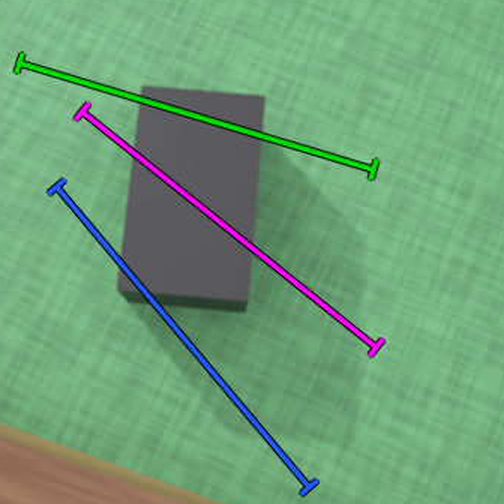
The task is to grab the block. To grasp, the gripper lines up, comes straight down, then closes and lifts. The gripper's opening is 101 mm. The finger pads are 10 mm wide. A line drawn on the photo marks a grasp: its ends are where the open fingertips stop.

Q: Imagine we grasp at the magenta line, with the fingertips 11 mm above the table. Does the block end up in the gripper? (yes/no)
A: yes
